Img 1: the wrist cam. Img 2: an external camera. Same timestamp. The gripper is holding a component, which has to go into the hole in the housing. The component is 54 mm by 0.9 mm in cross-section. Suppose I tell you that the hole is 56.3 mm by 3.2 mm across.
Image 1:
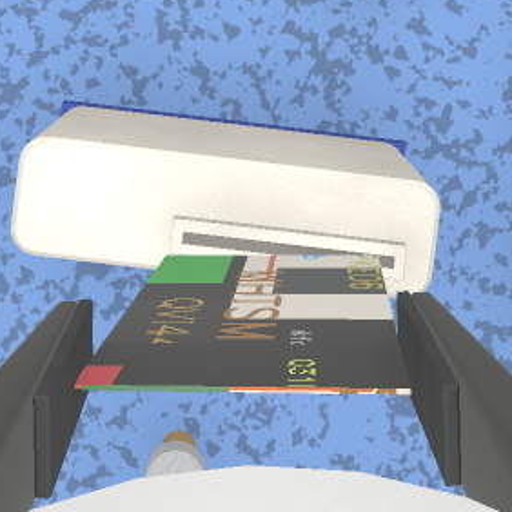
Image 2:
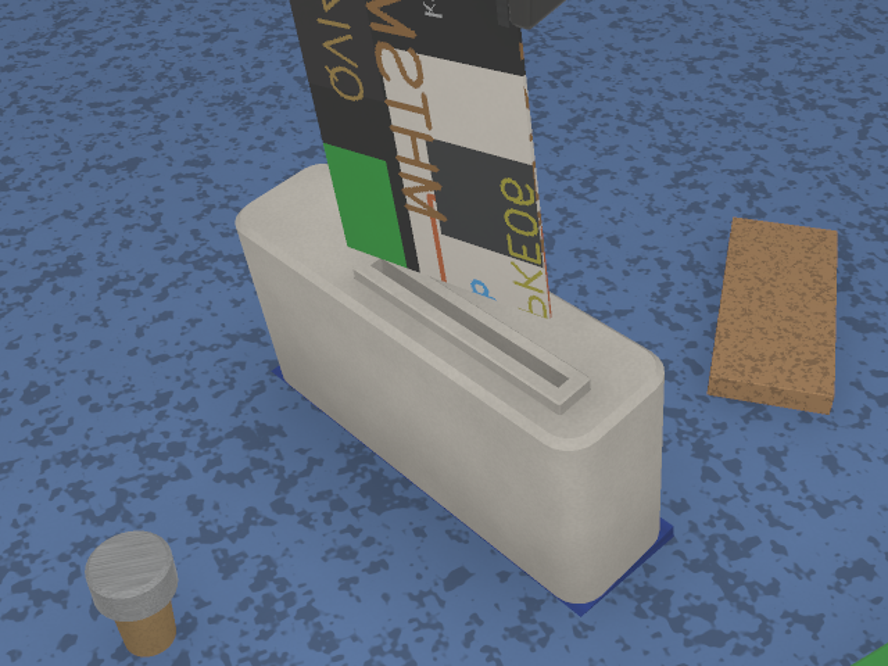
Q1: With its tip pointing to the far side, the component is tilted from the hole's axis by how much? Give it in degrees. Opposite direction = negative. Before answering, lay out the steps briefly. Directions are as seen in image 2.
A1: Tip at (443, 280)
50 mm back along its center line: (403, 56)
If it were straight, that would be at (410, 71)
The difference has a component of 17.7 px to the far side
At about 2.99 px/mm, that's 17.7 / 2.99 = 5.9 mm
Its back end leans asin(5.9 / 50) = 7° that way, so its tip points to the near side
Answer: -7
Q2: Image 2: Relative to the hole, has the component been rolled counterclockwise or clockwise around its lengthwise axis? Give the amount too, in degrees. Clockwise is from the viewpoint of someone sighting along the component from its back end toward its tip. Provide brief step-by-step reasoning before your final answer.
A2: Across its tip, its midline runs from (353, 248) to (544, 317)
Matched to the hole, that would run from (365, 239) to (532, 327)
So it's rolled about 8° counterclockwise
Answer: 8° counterclockwise
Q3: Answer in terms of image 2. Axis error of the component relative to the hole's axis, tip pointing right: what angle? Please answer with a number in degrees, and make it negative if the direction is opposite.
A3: 1
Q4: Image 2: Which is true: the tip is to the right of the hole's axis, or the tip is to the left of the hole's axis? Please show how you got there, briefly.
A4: Tip at (443, 280), hole at (463, 318)
Gap along the axis ≈ 7.7 mm
Pushed straight in, it lands at (447, 307)
Its miss has a component of 14.1 px left
Scale that way ≈ 4.76 px/mm
Offset = 14.1 / 4.76 = 3.0 mm
Answer: Left
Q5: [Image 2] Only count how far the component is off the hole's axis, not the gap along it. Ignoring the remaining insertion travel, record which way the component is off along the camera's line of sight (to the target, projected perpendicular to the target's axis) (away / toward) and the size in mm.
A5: Away, 4.0 mm
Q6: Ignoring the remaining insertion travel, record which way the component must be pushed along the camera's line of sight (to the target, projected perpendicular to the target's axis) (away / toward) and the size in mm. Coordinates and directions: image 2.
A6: Toward, 4.0 mm
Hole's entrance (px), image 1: (288, 250)
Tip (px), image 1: (270, 256)
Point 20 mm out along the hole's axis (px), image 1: (293, 276)
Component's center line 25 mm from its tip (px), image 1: (264, 283)
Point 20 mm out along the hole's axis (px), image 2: (452, 245)
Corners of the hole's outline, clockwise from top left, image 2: (370, 265), (380, 257), (569, 378), (558, 387)
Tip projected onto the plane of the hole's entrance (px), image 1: (269, 247)
